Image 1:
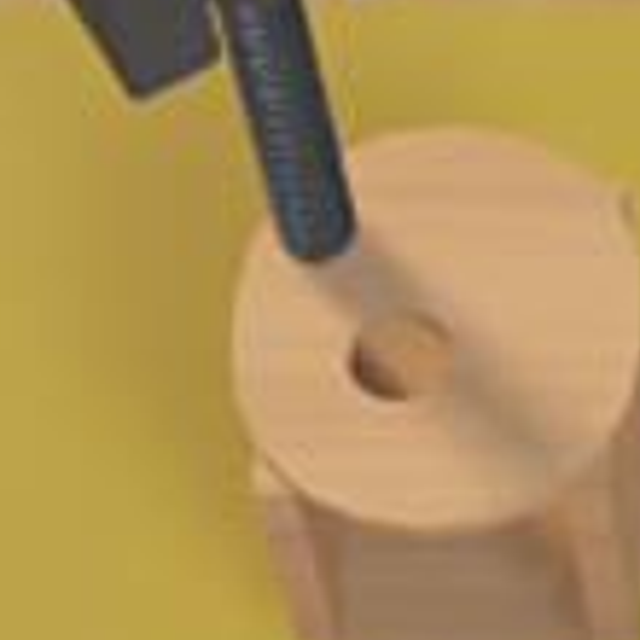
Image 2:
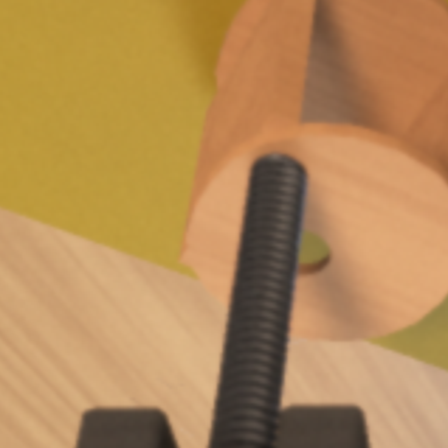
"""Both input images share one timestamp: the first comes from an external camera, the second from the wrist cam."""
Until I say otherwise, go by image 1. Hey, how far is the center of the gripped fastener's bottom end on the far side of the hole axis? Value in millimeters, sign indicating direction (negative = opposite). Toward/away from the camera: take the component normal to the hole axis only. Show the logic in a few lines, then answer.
Image 1: tip at (317, 230), hole at (398, 355)
Image 2: tip at (279, 172), hole at (296, 252)
Let g be the gap along the axis, d the offset away from image 1's camera, and s the offset to the right in image 1
s ≈ -3.4 mm
In image 1 it looks 10.0 mm out along the axis: 0.48 g + 0.87 d + 0.01 s = 10.0
In image 2 it looks -7.8 mm out along the axis: 0.73 g - 0.68 d + 0.04 s = -7.8
Solving: g = 0.2 mm, d = 11.4 mm
Answer: 11.4

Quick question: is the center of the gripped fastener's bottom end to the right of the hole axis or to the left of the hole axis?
left
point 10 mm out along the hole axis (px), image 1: (382, 287)
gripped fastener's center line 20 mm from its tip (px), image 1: (280, 87)
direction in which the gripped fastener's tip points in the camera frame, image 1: [-0.01, 0.49, 0.87]
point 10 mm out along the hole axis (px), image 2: (288, 322)
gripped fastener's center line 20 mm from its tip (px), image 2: (259, 322)
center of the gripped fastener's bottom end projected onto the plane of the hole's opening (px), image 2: (279, 171)
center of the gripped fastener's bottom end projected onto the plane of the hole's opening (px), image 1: (317, 231)
